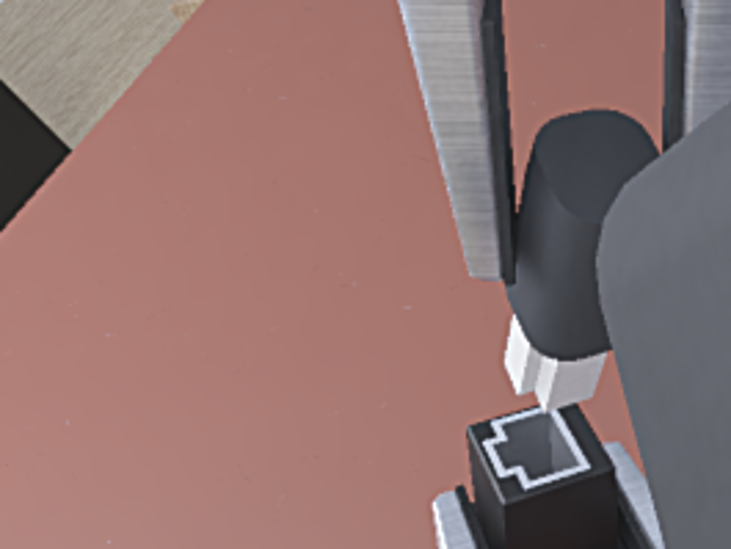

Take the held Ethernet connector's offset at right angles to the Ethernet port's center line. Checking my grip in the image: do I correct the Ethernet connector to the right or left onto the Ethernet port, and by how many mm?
Left, 2.2 mm
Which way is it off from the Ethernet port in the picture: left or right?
Right
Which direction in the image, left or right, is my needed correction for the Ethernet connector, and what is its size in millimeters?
Left, 2.2 mm
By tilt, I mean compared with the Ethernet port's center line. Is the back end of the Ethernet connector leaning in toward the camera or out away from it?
toward
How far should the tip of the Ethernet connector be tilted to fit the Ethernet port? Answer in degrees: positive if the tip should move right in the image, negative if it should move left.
+9°
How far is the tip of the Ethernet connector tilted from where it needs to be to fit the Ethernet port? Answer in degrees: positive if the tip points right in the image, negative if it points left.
-9°
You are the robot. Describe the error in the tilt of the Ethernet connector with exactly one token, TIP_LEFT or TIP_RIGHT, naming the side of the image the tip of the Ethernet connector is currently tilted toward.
TIP_LEFT
